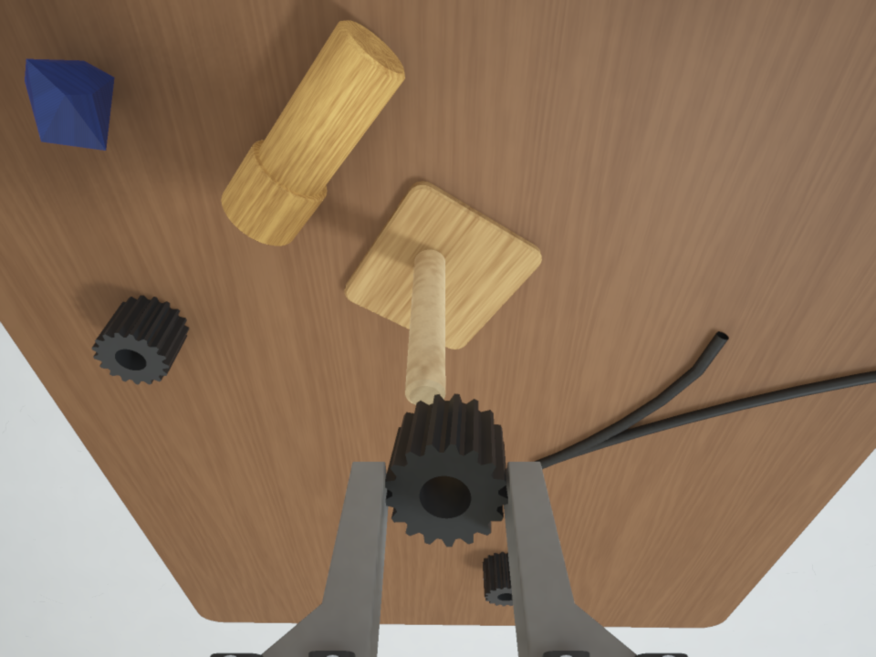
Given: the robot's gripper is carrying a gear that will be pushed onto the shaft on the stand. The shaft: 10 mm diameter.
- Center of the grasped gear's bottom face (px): (450, 440)
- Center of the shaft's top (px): (425, 396)
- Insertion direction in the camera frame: [0.01, -0.66, 0.75]
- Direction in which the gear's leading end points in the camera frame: [0.07, -0.36, 0.93]
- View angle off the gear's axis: 33 degrees
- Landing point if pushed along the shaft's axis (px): (449, 402)
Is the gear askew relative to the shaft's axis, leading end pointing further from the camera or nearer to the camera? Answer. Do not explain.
Further
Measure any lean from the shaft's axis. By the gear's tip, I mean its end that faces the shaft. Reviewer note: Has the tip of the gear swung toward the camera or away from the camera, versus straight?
The tip has swung 20° away from the camera.
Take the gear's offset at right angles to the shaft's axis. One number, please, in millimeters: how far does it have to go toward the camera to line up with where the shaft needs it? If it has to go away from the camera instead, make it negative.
+1.9 mm
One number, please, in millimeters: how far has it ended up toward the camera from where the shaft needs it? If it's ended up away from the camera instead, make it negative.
-1.9 mm
